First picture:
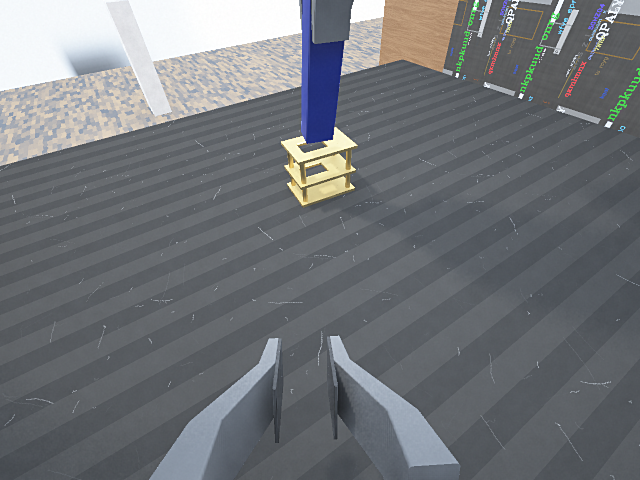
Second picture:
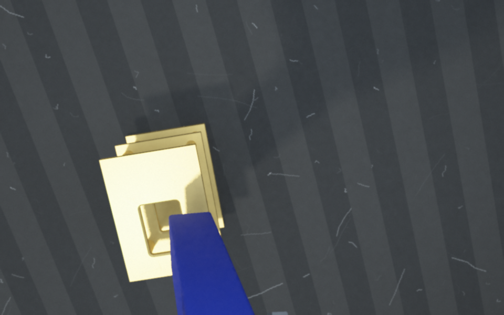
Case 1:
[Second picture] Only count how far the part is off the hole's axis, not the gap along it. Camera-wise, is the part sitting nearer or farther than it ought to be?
nearer
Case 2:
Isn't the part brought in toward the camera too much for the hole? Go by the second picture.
Yes
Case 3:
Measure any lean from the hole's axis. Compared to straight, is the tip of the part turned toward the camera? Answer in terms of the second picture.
No
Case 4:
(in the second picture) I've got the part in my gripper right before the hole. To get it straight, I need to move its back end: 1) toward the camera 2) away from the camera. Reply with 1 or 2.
2
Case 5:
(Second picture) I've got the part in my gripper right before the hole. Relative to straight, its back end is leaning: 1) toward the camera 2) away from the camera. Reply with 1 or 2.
1
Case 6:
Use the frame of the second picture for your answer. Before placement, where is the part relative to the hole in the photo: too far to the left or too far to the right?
It's too far to the right.
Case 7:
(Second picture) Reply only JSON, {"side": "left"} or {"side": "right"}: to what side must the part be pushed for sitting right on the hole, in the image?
{"side": "left"}
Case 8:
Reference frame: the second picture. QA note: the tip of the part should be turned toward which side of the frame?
Right
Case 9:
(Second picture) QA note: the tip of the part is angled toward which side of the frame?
Left
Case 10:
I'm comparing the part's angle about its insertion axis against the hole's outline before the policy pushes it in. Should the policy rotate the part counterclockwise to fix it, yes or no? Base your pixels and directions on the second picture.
Yes.
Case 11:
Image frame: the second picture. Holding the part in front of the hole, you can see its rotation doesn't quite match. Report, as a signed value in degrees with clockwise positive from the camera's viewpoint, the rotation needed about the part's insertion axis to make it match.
-9 degrees
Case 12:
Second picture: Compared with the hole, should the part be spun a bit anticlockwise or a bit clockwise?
anticlockwise
